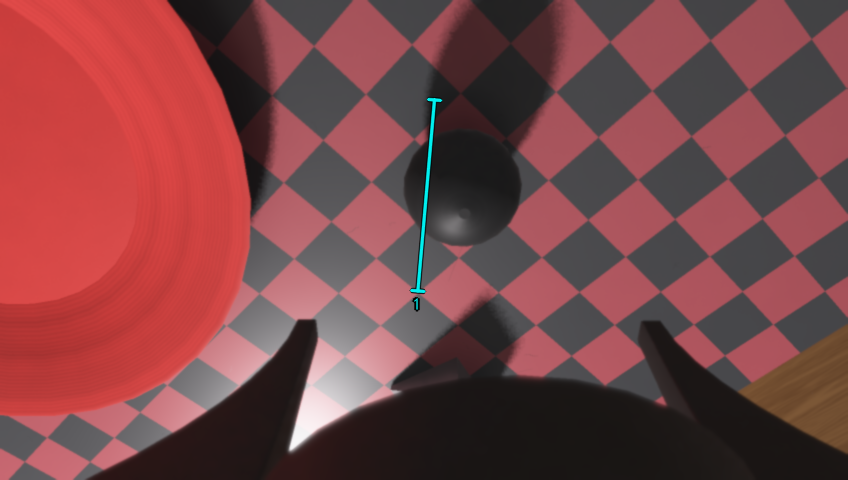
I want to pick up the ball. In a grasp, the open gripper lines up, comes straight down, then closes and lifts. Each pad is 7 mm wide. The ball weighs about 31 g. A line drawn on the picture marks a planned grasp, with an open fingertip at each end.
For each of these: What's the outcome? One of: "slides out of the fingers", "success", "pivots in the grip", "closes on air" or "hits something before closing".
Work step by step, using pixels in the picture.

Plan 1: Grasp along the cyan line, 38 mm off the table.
Open fingertips: (417, 290) and (434, 99)
Way in: clear.
The fingers overlap it by 5 mm from their tips.
They meet a corner or a slope.
That's too steep for friction to hold.
Answer: slides out of the fingers
